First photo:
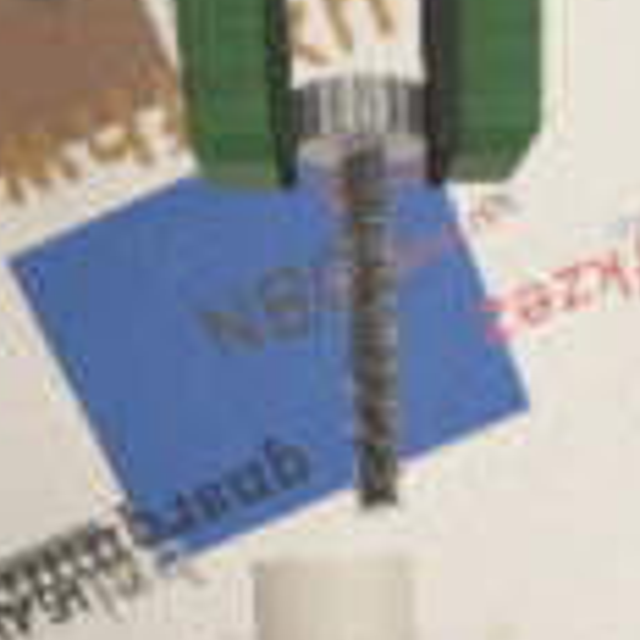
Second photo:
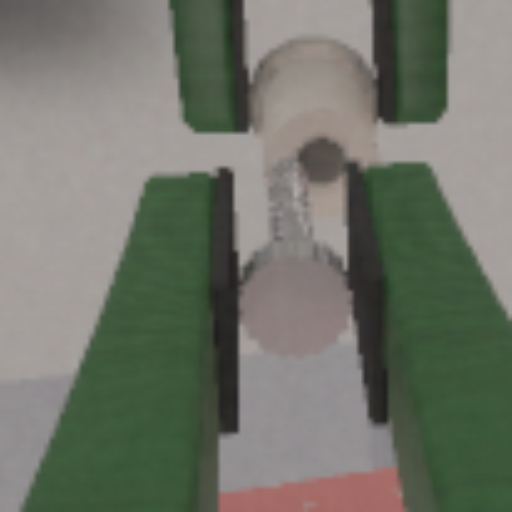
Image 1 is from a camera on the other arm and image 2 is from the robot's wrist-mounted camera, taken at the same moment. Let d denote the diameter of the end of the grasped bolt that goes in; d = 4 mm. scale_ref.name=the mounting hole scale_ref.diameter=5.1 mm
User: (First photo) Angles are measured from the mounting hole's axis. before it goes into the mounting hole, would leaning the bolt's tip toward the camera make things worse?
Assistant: yes

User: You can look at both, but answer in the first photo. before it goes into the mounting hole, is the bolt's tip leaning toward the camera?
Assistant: yes

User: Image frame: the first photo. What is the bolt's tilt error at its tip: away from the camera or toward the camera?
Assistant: The tip is off by 2° toward the camera.

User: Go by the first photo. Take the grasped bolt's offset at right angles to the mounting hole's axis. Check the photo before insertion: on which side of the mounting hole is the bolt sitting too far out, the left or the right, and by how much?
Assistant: The right, 3.7 mm
